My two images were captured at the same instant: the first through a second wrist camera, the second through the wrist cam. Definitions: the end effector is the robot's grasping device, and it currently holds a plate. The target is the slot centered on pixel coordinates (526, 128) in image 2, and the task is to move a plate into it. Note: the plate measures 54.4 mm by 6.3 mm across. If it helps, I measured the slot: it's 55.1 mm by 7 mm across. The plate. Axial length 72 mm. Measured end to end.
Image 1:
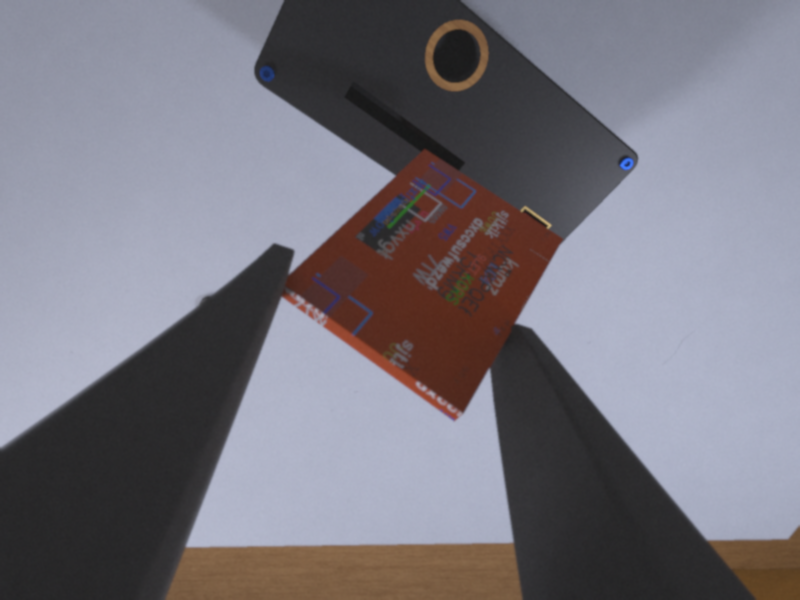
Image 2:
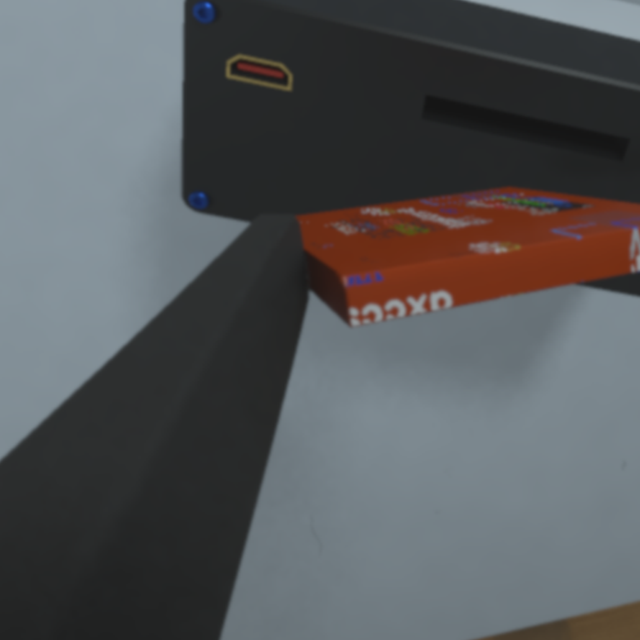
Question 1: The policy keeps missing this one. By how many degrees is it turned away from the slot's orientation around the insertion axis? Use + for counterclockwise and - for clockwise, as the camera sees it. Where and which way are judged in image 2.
13.2°
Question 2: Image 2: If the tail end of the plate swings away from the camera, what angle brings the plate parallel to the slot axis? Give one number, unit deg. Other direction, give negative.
28.3
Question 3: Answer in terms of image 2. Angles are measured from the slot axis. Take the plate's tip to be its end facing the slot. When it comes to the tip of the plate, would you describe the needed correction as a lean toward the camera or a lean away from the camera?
Toward
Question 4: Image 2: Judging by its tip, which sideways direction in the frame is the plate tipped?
Left
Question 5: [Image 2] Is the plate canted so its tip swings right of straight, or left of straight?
Left
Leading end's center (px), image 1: [489, 199]
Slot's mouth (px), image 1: [407, 131]
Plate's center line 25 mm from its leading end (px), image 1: [454, 242]
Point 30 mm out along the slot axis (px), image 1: [408, 151]
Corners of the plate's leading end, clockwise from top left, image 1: [425, 148], [563, 238], [553, 250], [419, 163]
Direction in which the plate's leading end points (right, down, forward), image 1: [0.52, -0.64, 0.56]
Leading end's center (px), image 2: [395, 217]
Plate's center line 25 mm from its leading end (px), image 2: [433, 229]
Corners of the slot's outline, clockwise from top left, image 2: [425, 94], [630, 138], [622, 161], [421, 118]
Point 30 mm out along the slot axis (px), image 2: [529, 185]
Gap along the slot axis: 45.7 mm
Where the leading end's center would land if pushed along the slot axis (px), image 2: [415, 125]
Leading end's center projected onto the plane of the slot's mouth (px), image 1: [471, 159]
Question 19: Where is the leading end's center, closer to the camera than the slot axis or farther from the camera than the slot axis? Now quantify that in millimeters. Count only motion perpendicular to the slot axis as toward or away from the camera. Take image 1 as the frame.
19.3 mm farther
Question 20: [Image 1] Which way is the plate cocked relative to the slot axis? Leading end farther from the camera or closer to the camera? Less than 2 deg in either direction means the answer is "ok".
Closer
